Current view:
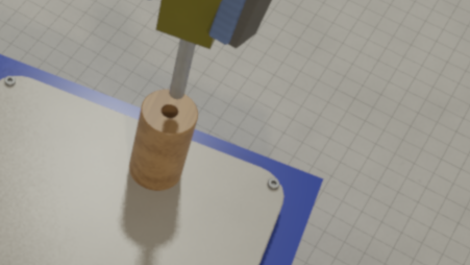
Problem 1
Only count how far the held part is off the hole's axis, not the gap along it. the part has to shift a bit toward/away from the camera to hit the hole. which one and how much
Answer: toward, 1 mm
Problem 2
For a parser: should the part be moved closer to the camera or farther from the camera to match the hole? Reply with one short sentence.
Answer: It should be moved closer to the camera.
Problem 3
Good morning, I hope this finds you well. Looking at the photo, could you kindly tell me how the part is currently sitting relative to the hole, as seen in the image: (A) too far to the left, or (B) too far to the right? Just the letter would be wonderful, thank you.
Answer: B
